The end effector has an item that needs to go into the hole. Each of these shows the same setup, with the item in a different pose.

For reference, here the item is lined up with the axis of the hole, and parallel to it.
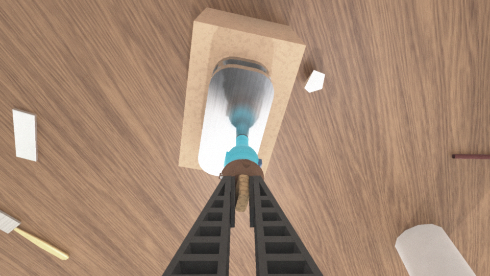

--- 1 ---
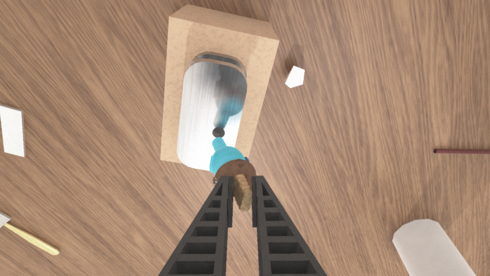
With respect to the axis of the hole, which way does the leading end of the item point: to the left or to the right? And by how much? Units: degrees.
18° left
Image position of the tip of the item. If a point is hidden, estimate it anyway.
(217, 142)

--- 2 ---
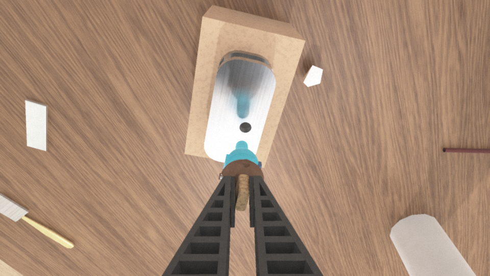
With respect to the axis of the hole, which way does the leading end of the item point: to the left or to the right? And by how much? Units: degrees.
0°
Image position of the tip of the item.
(241, 145)

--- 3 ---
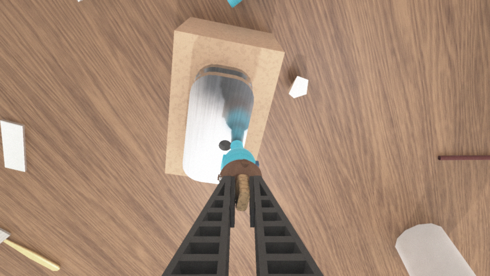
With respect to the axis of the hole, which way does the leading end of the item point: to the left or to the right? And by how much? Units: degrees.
3° left
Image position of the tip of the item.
(236, 145)

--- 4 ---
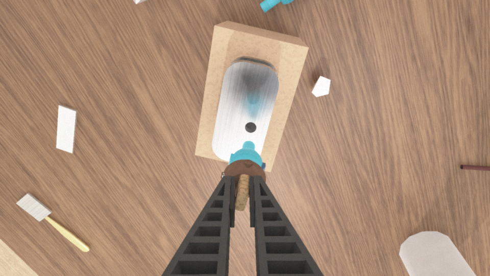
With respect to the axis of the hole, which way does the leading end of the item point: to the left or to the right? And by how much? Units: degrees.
0°
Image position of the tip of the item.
(248, 146)

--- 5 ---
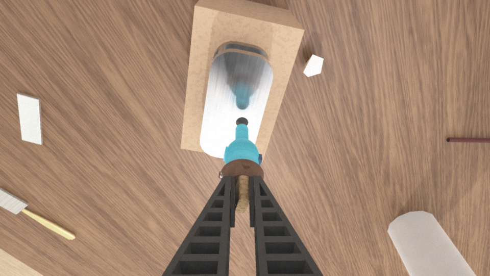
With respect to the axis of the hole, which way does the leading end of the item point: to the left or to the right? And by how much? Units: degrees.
0°
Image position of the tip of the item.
(241, 128)

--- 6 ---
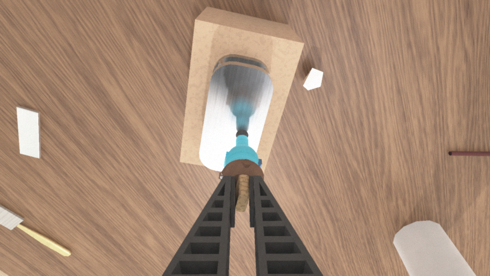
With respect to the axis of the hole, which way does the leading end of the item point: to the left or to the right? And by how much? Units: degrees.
0°
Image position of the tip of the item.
(242, 140)

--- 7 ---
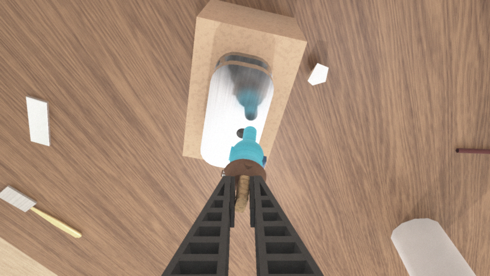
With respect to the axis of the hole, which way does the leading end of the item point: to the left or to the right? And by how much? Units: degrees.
4° right
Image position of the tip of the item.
(250, 130)
